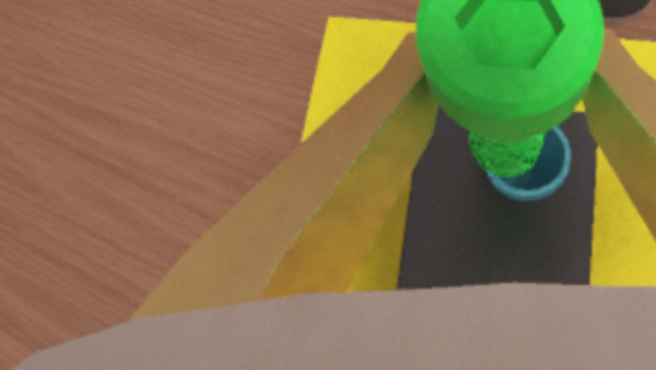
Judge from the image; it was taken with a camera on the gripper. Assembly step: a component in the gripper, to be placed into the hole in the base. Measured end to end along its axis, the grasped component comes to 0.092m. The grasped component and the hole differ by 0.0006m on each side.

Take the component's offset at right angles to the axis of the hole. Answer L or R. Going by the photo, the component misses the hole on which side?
L
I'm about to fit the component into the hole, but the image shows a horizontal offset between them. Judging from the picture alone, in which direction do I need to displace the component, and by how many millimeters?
Right, 6.1 mm.
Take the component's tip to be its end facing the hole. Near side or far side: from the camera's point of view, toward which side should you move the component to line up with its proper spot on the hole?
Near side
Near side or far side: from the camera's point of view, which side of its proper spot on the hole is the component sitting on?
Far side
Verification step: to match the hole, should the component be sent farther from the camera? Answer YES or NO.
NO
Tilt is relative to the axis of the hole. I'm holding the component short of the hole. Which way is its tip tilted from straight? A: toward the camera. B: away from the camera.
B
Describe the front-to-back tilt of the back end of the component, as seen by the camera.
Leaning toward the camera
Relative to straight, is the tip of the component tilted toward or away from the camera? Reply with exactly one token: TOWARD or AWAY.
AWAY
